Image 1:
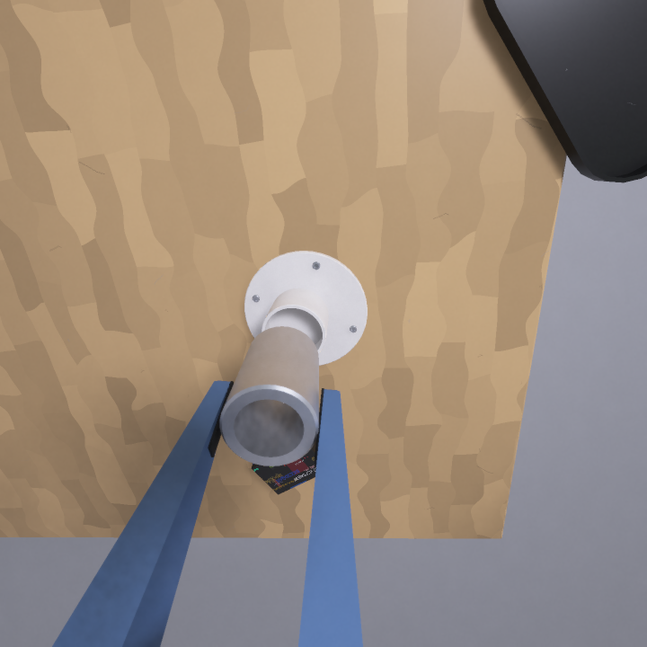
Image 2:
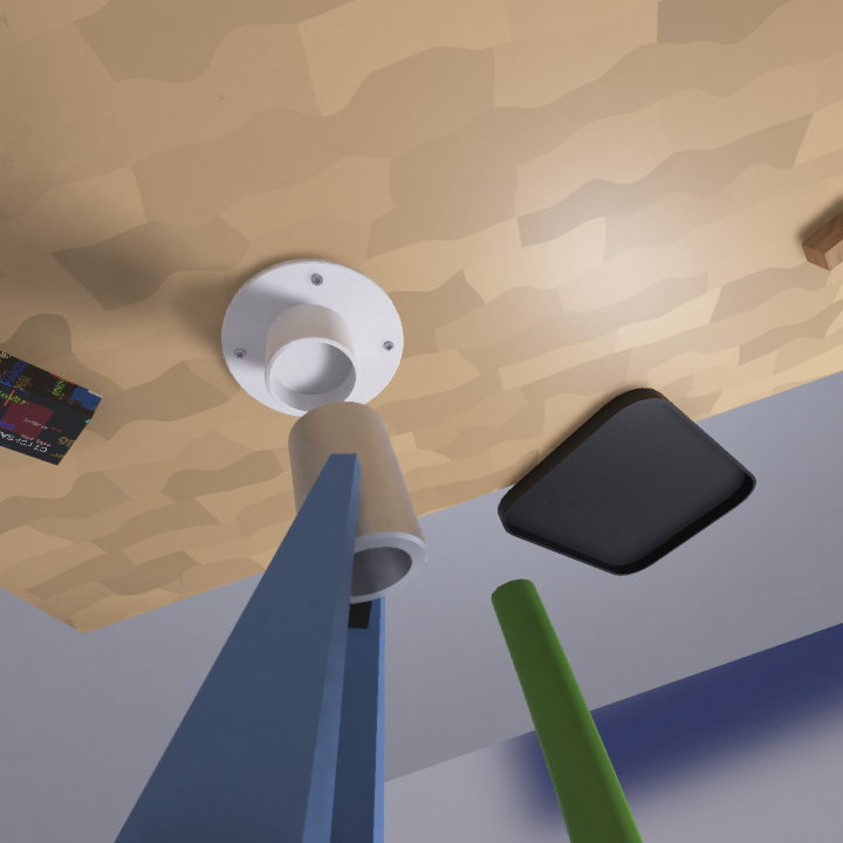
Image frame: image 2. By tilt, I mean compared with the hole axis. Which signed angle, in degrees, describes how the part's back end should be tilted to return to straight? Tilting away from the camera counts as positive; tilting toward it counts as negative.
-4°

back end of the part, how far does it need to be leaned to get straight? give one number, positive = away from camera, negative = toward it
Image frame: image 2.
-4°

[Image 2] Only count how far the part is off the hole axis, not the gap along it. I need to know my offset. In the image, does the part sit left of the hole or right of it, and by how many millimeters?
Right of it, 7.1 mm

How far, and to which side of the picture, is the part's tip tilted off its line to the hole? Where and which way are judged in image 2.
4° to the left
